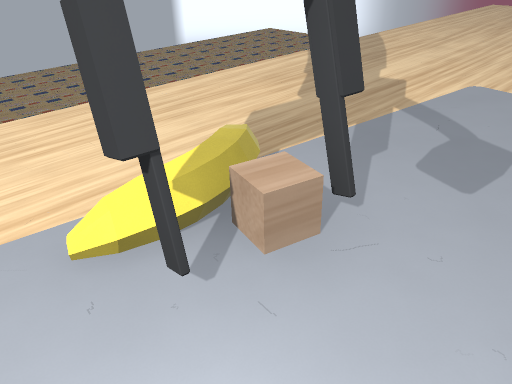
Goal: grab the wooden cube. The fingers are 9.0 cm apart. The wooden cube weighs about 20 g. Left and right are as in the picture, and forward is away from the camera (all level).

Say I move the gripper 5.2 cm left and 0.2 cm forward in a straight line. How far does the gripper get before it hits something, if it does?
About 1.8 cm
